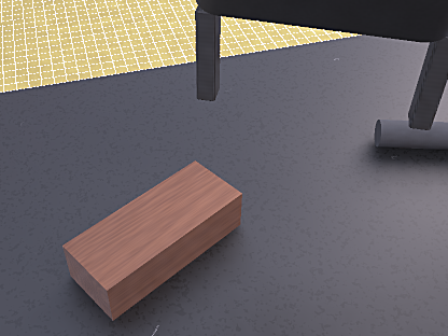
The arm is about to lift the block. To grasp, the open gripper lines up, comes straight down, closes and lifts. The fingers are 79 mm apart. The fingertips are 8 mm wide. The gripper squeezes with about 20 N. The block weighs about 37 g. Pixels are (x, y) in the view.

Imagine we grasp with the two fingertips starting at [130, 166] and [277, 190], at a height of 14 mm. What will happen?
A finger catches its edge, and pushes it aside.
